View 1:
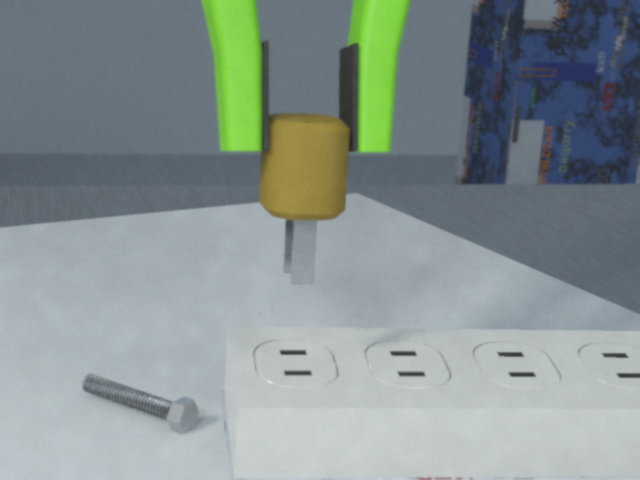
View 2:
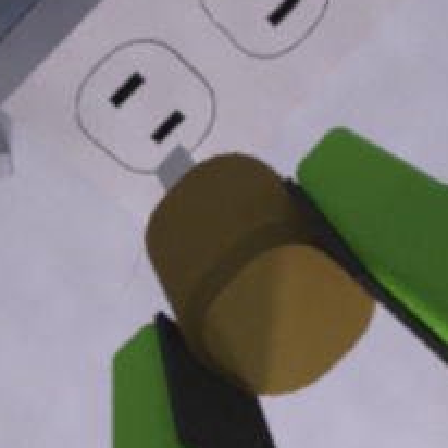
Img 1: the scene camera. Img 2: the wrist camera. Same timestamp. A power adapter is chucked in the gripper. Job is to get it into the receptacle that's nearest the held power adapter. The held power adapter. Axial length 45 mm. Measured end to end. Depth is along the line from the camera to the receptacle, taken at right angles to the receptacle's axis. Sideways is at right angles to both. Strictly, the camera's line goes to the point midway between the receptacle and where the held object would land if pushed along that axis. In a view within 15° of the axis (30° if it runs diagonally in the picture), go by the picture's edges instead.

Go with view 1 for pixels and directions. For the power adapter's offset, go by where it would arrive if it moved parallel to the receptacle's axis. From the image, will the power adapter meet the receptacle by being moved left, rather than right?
No
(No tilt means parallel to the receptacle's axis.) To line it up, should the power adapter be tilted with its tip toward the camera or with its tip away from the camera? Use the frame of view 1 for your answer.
Tilt it 10° with its tip away from the camera.
